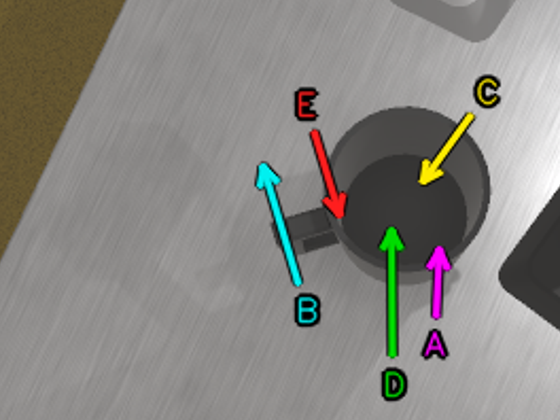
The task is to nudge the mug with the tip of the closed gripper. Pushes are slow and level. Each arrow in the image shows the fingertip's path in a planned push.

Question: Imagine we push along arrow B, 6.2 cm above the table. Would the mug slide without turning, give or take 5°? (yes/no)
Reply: no
